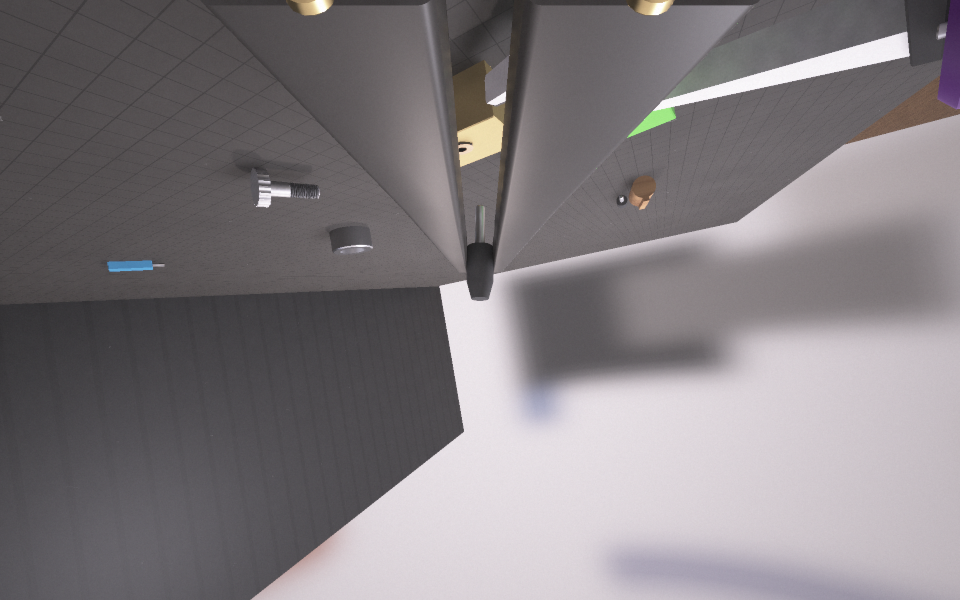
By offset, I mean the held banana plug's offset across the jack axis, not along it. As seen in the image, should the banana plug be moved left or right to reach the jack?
Left
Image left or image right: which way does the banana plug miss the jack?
Image right
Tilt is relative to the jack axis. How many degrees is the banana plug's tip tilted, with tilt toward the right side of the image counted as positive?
9°
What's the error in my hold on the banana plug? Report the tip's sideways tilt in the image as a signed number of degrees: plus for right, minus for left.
9°
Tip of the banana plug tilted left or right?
Right
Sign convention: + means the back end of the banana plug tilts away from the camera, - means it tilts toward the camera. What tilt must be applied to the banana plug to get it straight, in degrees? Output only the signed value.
+12
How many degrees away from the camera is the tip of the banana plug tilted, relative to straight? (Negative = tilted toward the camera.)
12°
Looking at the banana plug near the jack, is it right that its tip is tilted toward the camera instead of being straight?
No
